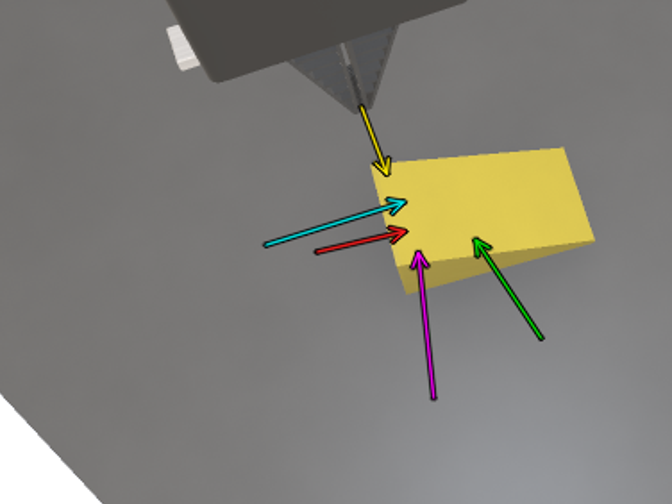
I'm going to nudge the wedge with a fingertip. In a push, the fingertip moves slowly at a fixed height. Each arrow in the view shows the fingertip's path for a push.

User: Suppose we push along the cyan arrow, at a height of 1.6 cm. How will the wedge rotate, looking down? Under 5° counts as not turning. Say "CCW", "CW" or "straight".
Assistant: CW
